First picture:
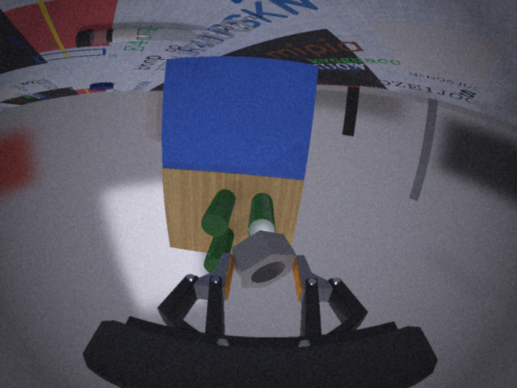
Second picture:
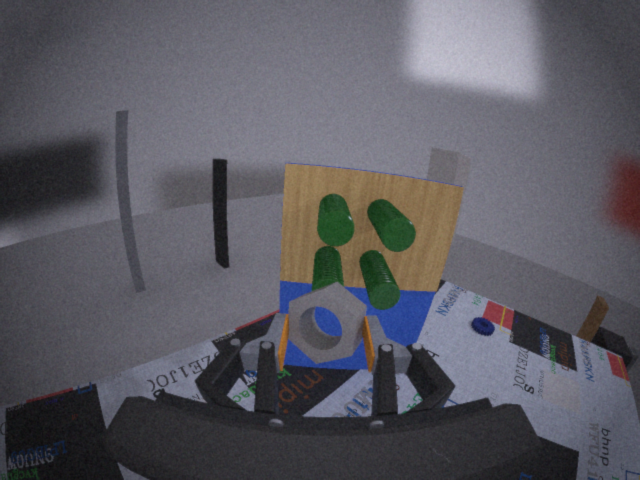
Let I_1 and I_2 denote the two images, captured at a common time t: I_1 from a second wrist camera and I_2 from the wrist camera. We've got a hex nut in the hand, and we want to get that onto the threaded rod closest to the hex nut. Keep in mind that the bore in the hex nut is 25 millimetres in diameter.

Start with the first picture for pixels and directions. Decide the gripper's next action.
Swing the hex nut's back end 23° left and 18° to the near side, pivoting on its leading end. Move the hex nut 3 mm right and 1 mm to the near side. Then slide it straight on.
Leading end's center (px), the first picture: [257, 250]
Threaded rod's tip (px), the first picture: [261, 230]
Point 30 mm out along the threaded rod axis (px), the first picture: [261, 252]
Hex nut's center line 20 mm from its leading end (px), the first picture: [268, 272]
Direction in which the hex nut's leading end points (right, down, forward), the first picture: [-0.37, -0.59, 0.72]
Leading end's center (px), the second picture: [333, 317]
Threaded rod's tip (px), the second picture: [328, 293]
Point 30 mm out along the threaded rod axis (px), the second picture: [328, 321]
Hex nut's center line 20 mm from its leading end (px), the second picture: [319, 328]
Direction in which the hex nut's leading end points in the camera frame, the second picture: [0.40, -0.04, 0.91]
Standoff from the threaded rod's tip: 27 mm
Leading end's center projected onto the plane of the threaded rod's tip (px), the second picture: [332, 293]
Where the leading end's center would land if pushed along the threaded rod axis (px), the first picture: [258, 231]

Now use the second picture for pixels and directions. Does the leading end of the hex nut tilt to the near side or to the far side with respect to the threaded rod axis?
Far side

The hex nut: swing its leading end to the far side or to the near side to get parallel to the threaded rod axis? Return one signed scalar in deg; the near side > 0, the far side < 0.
19
